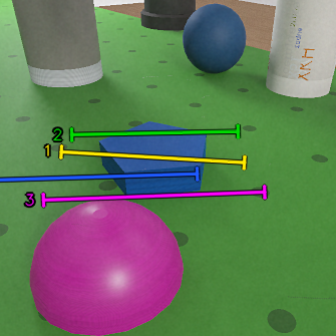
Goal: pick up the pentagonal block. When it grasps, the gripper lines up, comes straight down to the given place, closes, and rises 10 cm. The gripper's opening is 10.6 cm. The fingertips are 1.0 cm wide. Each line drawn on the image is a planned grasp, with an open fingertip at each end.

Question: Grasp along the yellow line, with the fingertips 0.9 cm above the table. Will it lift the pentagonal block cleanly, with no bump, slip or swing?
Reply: Yes.
